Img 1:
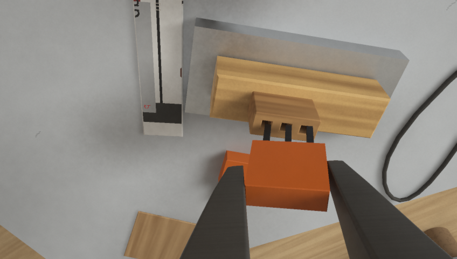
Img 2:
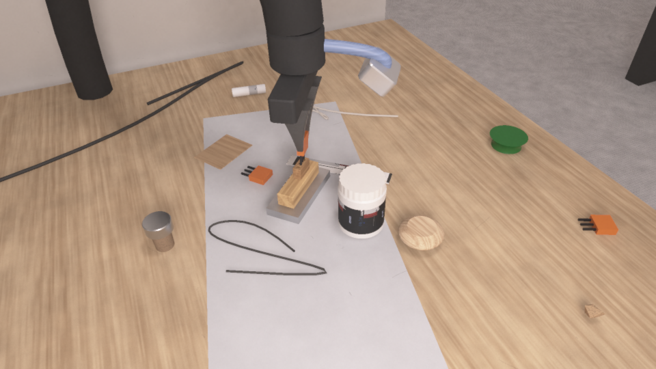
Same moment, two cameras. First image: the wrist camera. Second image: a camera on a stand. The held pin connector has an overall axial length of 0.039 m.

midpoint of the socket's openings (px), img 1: (285, 127)
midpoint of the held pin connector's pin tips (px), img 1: (288, 127)
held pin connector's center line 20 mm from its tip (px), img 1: (287, 159)
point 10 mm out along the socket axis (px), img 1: (289, 143)
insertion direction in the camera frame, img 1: [-0.02, -0.59, 0.81]
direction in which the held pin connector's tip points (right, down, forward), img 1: [0.16, -0.56, 0.81]
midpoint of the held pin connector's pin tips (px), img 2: (302, 161)
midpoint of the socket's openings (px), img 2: (300, 163)
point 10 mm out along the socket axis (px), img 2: (300, 156)
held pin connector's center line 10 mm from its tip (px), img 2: (302, 155)
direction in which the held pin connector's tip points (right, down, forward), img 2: [-0.05, 0.85, 0.52]
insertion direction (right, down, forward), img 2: [0.02, 0.76, 0.65]
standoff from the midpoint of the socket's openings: 2.8 mm
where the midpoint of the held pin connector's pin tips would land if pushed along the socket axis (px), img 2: (302, 163)
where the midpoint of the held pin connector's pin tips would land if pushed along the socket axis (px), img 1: (287, 123)
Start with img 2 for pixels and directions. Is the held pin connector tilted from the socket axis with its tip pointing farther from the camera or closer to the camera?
closer
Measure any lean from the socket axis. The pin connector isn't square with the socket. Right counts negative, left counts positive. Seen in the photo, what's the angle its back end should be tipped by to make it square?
5°
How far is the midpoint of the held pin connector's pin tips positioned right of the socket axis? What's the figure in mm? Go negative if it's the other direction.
1.8
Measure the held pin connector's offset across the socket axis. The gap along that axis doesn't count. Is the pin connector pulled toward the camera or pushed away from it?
pulled
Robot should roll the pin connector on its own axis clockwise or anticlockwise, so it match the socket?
clockwise
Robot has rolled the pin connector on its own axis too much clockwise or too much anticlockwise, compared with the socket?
anticlockwise
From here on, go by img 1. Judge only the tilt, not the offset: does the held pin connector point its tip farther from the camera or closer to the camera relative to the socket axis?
farther
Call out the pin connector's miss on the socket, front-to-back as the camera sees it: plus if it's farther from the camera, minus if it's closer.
-1.9 mm
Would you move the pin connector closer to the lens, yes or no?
No
